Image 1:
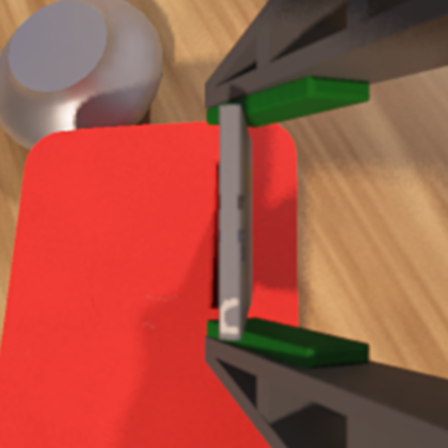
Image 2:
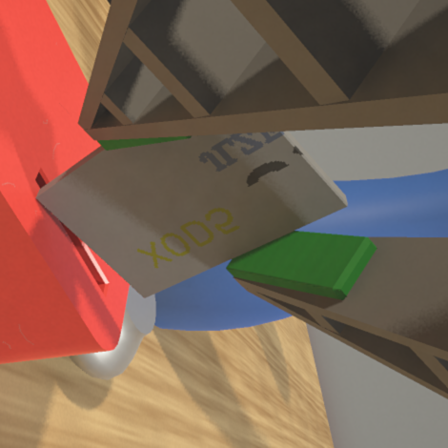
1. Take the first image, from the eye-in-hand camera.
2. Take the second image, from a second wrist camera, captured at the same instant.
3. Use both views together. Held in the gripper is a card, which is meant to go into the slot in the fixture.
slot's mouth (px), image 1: (222, 230)
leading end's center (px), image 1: (244, 222)
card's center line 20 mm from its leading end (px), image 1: (236, 222)
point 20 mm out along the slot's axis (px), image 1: (207, 184)
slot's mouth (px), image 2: (74, 235)
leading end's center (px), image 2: (92, 245)
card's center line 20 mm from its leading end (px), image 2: (202, 182)
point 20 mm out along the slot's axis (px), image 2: (198, 205)
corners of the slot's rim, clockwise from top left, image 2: (41, 170), (107, 283), (105, 294), (37, 180)
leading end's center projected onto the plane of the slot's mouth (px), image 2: (70, 250)
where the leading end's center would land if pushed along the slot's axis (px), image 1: (246, 230)
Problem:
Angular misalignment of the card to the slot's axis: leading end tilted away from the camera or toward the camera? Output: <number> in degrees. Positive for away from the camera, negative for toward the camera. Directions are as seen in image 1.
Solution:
17.8
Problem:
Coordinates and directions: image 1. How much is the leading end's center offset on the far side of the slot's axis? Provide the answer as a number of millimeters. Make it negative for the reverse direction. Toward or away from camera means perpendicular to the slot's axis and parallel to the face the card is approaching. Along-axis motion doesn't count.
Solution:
-0.9
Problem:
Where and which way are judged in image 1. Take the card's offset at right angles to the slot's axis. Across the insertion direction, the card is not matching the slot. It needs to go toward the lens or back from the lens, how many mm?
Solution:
Back from the lens, 0.9 mm.
